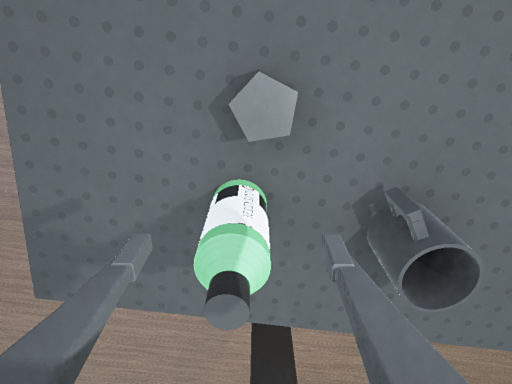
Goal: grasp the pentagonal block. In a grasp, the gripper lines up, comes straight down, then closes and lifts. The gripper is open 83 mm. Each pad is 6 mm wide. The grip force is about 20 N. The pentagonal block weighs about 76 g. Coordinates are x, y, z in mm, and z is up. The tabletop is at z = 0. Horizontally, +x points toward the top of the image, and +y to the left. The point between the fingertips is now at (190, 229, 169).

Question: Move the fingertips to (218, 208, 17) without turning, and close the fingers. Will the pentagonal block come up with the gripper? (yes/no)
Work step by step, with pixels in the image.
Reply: Open fingertips: (222, 125) and (315, 125)
Their height above the table: 17 mm
Way in: clear.
The fingers overlap it by 24 mm from their tips.
Width at the pads: 41 mm
Once gripped, the pads press on it about 20° from head-on.
Weight: about 76 g
Center of mass: (264, 106), 17 mm horizontally from the middle of where it's gripped
The pads can hold that.
Answer: yes
